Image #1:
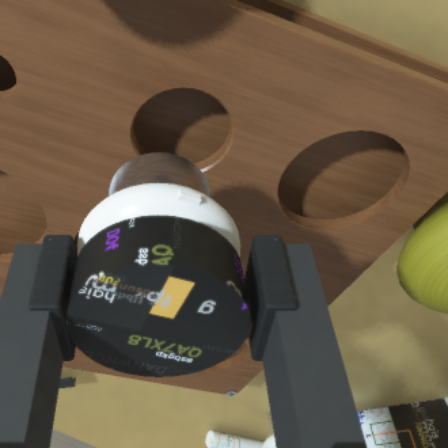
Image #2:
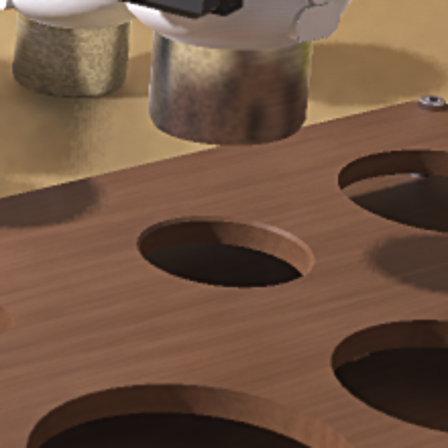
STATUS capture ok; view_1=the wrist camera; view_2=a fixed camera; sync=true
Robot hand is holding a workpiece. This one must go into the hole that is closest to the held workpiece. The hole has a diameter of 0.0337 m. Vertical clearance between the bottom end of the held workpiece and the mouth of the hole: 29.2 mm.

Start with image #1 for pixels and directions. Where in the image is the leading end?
(159, 192)

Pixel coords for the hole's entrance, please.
(182, 135)

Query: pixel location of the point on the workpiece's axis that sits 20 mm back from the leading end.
(159, 238)

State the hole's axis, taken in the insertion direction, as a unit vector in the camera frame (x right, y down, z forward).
[0.00, -0.73, 0.68]

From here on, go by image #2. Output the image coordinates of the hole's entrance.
(225, 250)

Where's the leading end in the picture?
(226, 121)

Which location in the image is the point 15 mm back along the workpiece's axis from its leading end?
(232, 43)

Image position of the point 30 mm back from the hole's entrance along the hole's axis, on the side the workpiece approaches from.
(245, 106)

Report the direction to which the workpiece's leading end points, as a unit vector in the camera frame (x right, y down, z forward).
[0.02, 0.86, 0.50]

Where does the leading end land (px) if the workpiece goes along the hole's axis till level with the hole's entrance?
(207, 262)

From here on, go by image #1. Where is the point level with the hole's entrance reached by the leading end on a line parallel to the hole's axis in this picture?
(159, 135)

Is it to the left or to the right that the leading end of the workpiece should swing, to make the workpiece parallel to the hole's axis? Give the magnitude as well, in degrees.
0°

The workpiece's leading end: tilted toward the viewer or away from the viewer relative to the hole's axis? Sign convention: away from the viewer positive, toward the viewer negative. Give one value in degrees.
+4

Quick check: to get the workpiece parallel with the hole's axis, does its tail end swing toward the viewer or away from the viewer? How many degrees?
4° away

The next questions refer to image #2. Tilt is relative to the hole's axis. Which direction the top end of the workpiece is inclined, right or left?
It is inclined to the left.

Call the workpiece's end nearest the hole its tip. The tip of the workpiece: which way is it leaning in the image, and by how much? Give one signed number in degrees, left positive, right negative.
-3°

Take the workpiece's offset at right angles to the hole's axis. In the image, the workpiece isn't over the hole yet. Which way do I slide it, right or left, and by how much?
Right, 3.1 mm

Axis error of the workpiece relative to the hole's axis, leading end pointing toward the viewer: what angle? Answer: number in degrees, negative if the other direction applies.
+1
